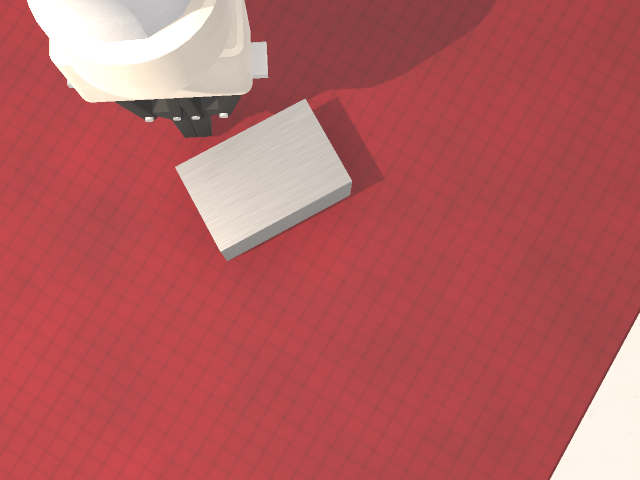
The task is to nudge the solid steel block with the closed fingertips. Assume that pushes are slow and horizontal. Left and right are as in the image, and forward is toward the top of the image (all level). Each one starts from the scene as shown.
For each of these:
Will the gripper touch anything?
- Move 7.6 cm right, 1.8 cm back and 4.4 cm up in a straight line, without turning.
Yes
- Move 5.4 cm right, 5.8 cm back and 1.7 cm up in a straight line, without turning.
Yes
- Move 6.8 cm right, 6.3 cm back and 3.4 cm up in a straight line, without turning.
Yes
